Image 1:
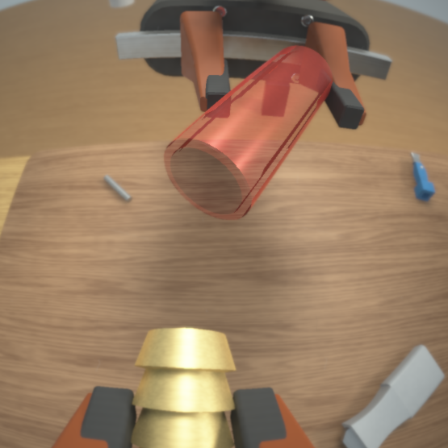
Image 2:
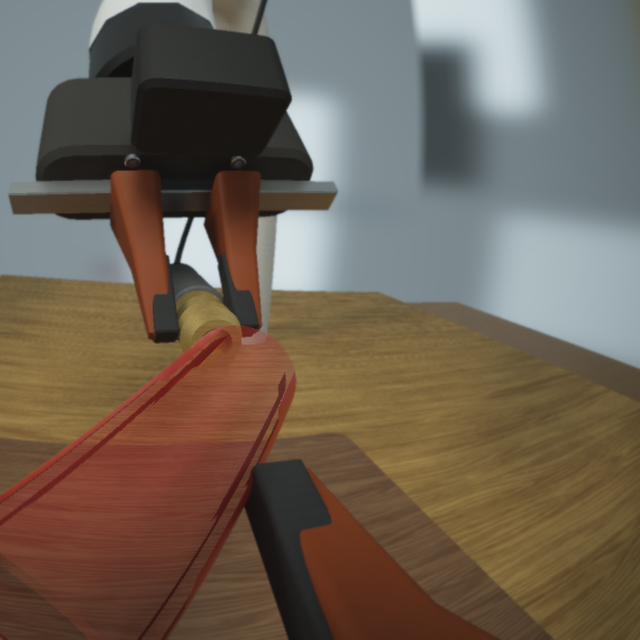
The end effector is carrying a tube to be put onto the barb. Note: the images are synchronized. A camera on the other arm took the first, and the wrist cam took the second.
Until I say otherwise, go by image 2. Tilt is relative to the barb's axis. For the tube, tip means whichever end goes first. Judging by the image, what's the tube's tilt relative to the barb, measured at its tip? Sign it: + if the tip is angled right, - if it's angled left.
32°
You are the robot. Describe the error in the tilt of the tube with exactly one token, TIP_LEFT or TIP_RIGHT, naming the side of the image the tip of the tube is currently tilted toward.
TIP_RIGHT
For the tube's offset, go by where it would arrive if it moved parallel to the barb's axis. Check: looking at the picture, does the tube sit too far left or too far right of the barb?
Too far left
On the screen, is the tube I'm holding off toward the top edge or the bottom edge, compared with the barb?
top
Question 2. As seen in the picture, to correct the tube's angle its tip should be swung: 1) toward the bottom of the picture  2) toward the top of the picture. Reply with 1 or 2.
1
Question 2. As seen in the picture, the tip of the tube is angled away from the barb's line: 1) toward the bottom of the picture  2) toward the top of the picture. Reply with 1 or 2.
2
